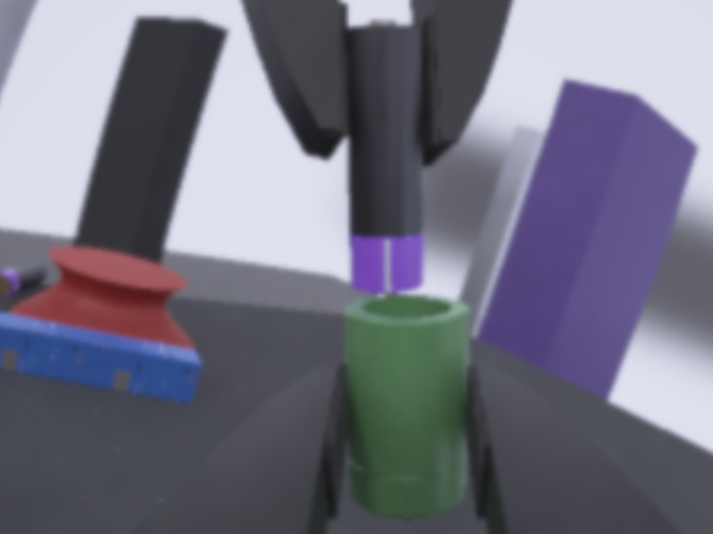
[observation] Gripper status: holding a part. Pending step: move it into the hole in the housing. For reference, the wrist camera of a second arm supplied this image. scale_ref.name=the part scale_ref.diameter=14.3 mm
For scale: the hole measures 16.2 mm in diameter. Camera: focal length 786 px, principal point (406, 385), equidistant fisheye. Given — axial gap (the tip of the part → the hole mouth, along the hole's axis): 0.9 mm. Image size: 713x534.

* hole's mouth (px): (406, 306)
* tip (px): (387, 285)
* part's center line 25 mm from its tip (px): (384, 158)
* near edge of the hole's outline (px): (407, 317)
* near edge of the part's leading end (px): (386, 295)
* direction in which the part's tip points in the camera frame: [0.01, 0.93, 0.37]
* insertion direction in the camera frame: [0.00, 0.95, 0.33]
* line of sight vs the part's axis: 76°
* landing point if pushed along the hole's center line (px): (387, 289)
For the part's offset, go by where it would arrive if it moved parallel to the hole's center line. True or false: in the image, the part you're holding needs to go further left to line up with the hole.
False
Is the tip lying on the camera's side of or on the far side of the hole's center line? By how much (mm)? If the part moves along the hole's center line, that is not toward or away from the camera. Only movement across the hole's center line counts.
Unclear from this view: probably between 13.0 mm to the far side and 23.0 mm to the far side. A closer look or another angle would help.
